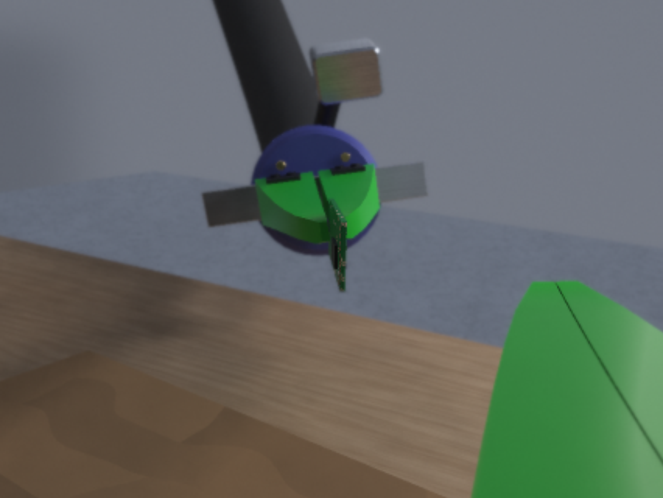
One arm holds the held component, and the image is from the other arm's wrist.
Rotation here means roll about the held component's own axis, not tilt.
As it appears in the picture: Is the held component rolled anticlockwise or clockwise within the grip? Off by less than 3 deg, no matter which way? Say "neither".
clockwise

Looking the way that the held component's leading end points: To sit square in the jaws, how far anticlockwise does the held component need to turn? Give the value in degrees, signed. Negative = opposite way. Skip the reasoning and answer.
-10

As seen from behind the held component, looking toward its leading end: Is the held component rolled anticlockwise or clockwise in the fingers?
anticlockwise
